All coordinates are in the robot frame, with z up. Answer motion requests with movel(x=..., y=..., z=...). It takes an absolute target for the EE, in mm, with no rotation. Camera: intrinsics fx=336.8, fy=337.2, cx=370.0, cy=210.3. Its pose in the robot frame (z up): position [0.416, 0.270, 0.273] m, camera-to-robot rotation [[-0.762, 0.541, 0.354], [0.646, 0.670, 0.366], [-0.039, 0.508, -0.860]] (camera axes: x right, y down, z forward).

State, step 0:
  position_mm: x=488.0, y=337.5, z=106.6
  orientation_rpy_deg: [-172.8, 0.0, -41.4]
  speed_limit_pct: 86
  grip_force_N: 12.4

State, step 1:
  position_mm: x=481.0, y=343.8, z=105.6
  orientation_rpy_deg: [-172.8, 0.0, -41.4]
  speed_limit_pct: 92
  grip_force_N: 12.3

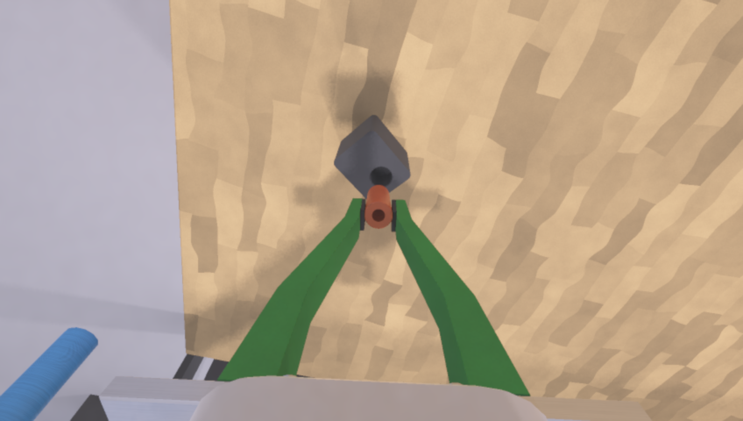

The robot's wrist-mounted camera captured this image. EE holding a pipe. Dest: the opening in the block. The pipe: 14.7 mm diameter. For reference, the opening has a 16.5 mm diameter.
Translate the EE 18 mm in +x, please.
movel(x=499.0, y=343.8, z=105.6)
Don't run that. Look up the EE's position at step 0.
x=488.0, y=337.5, z=106.6
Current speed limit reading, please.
92%
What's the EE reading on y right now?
343.8 mm
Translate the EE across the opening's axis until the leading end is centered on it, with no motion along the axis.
movel(x=480.4, y=345.3, z=105.6)
